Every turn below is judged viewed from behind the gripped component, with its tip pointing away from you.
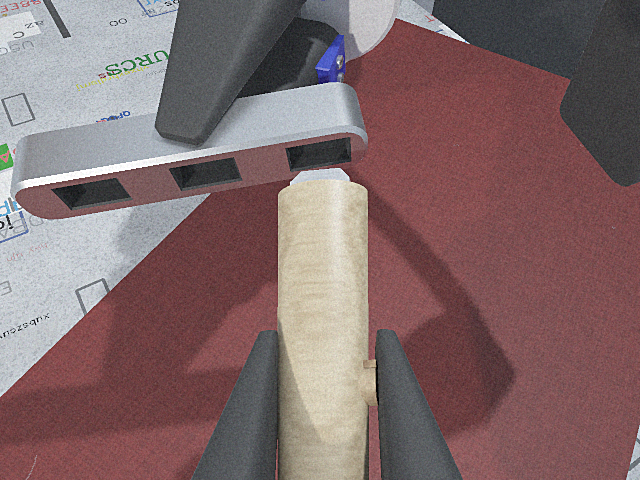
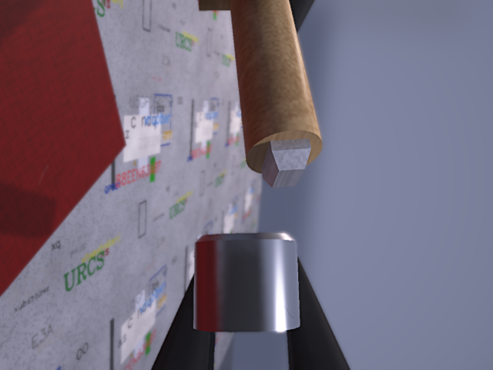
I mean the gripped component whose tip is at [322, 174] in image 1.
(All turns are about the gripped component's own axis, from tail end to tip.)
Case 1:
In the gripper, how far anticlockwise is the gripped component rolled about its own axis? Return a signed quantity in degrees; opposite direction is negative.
9

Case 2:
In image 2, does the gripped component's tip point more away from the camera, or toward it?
toward
